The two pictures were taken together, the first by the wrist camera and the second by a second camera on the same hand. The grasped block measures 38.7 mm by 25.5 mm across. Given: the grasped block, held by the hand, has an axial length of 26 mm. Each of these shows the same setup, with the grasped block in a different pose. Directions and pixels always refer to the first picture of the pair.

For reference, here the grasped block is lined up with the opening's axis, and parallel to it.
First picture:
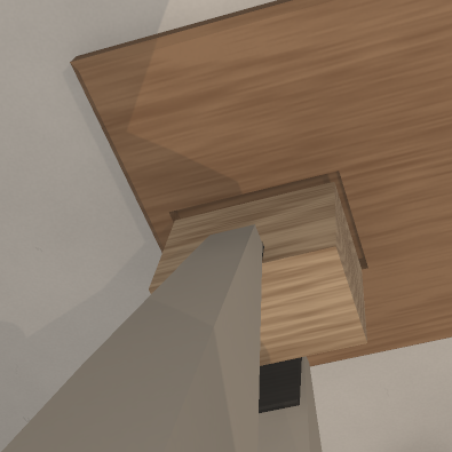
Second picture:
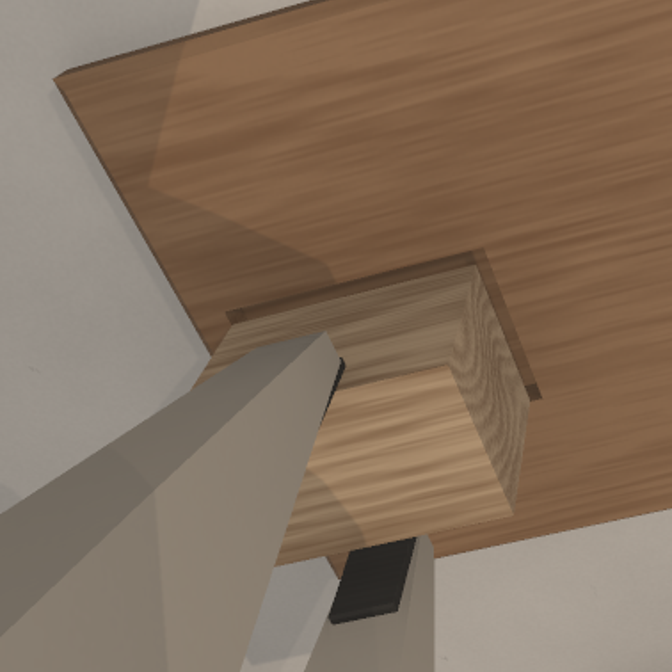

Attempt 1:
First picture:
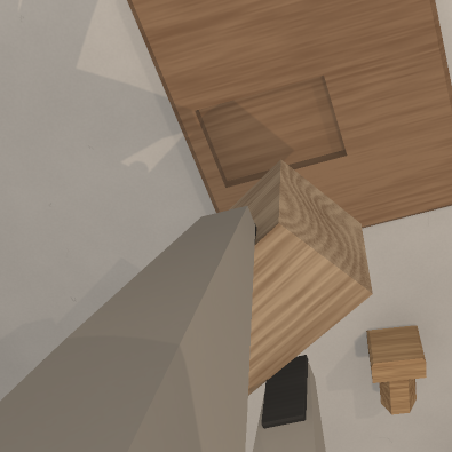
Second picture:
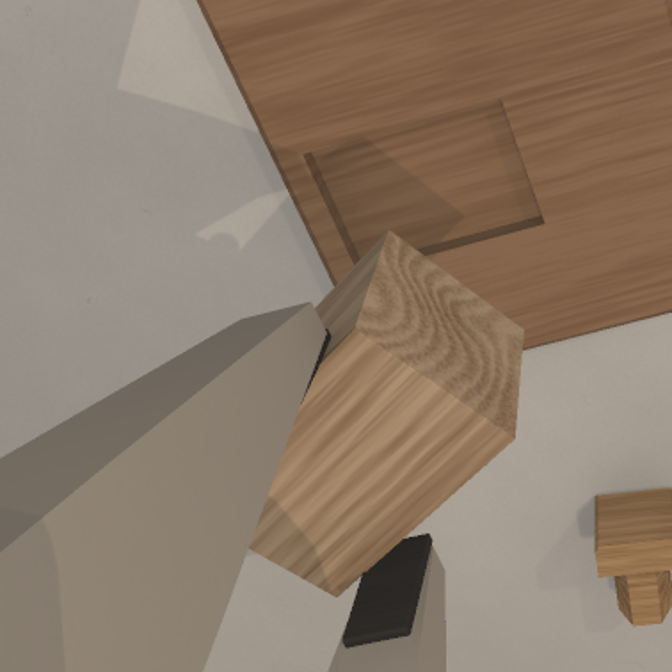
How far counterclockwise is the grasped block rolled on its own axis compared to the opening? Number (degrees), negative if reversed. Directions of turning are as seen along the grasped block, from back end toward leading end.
31
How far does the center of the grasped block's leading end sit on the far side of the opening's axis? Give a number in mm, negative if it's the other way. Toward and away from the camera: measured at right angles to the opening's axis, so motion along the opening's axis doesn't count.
2.5
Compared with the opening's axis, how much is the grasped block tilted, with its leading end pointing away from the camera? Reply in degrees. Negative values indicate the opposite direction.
-1
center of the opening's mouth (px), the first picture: [272, 133]
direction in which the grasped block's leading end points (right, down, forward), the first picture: [-0.06, -0.49, 0.87]
